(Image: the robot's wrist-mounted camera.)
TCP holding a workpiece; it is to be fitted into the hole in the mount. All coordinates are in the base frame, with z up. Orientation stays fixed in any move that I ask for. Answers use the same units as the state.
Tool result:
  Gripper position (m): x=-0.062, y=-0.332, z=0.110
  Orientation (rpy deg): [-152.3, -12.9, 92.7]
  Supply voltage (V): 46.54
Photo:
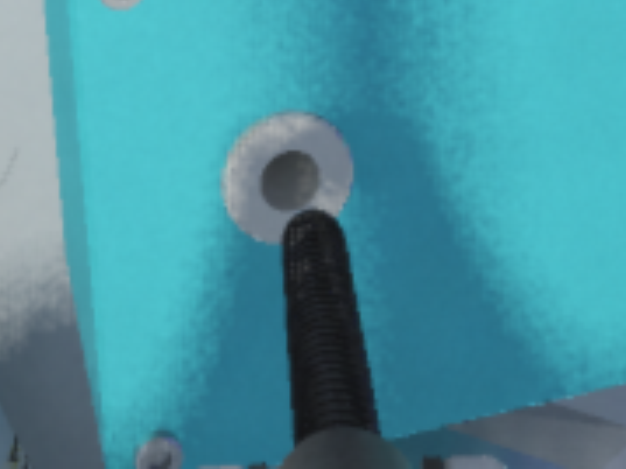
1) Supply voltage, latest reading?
46.54 V
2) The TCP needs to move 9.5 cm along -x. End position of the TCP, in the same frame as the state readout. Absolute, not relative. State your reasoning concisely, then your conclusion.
Now at x=-0.062, y=-0.332, z=0.110
Move by x=-0.095, y=0.000, z=0.000
x: -0.062 - 0.095 = -0.157
y: -0.332 + 0.000 = -0.332
z: 0.110 + 0.000 = 0.110
Answer: x=-0.157, y=-0.332, z=0.110
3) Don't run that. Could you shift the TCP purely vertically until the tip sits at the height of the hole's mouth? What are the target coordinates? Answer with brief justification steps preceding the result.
Now at x=-0.062, y=-0.332, z=0.110
Move by x=0.000, y=0.000, z=-0.022
x: -0.062 + 0.000 = -0.062
y: -0.332 + 0.000 = -0.332
z: 0.110 - 0.022 = 0.088
Answer: x=-0.062, y=-0.332, z=0.088
